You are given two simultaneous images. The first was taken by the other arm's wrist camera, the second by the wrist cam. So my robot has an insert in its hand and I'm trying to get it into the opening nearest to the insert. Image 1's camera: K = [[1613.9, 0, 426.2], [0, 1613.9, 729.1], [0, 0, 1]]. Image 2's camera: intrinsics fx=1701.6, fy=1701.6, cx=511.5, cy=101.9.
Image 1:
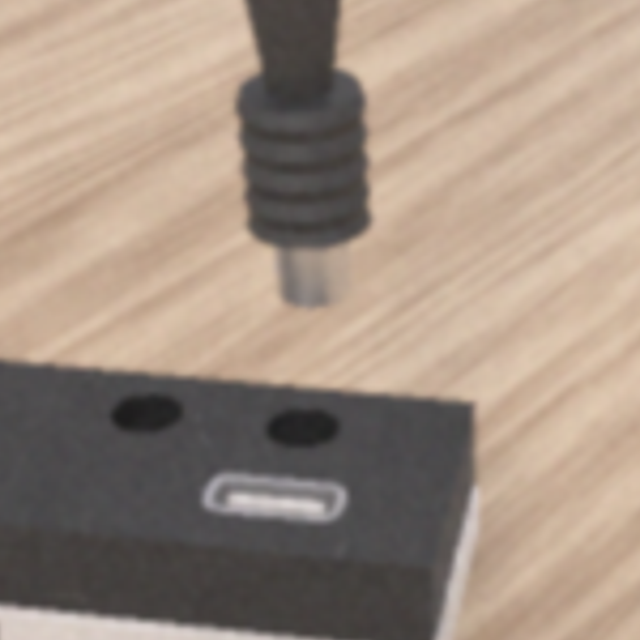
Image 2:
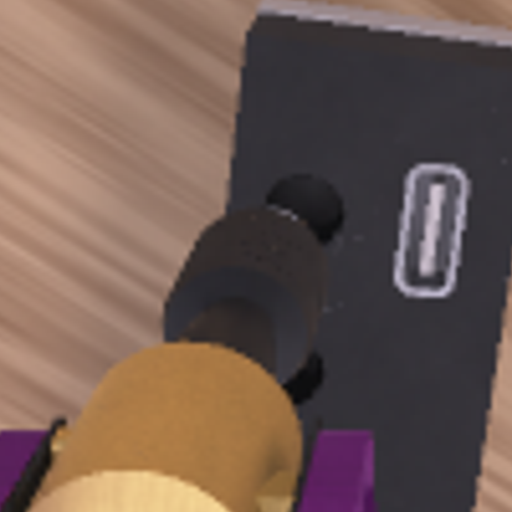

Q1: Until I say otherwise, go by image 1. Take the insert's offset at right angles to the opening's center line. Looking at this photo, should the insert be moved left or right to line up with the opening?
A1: It should be moved left.
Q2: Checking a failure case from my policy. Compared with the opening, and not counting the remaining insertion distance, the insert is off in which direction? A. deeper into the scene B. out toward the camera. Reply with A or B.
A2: A
